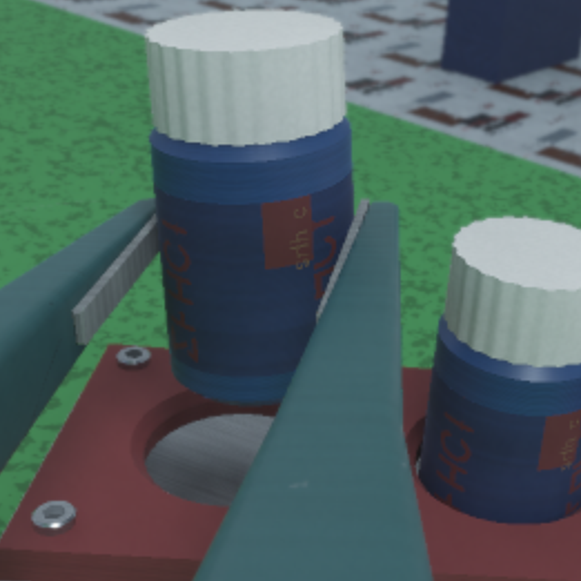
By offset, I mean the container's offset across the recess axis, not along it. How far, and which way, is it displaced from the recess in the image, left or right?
3 mm right
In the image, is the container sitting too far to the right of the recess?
Yes
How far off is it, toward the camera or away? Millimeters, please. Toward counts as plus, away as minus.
+4 mm
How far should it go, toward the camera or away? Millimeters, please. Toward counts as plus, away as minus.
-4 mm
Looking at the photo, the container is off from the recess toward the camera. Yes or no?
Yes
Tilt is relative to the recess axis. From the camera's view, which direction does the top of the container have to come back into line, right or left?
Right
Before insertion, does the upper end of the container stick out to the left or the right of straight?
left
